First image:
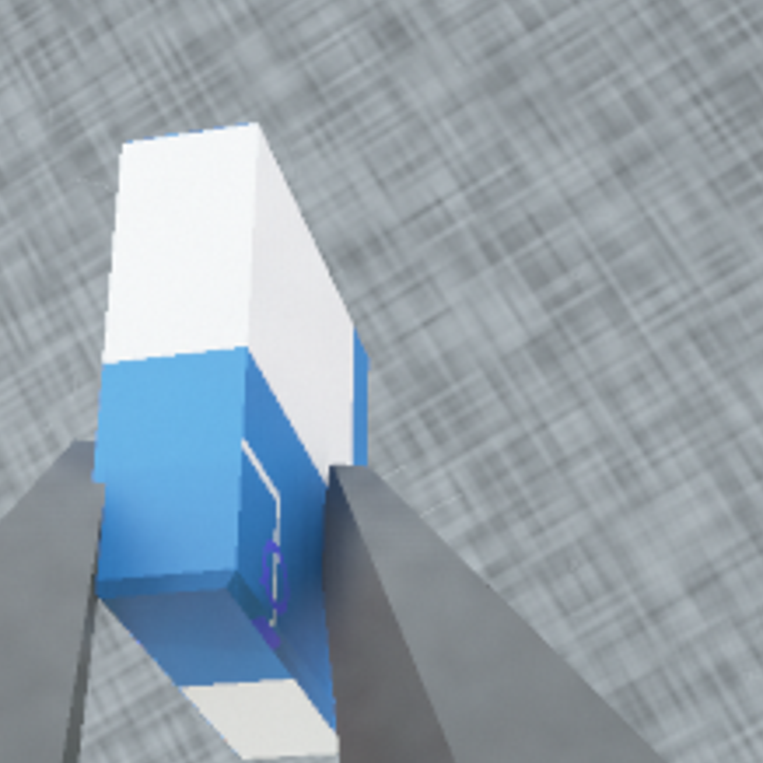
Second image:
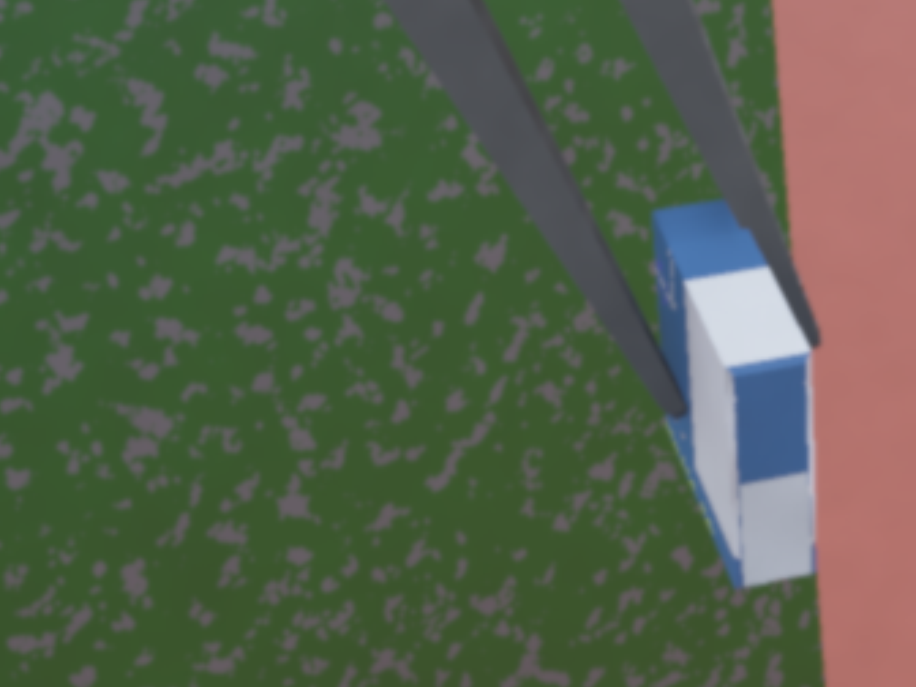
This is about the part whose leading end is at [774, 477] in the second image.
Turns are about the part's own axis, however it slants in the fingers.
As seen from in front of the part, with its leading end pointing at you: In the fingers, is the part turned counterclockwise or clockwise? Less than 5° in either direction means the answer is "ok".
Clockwise
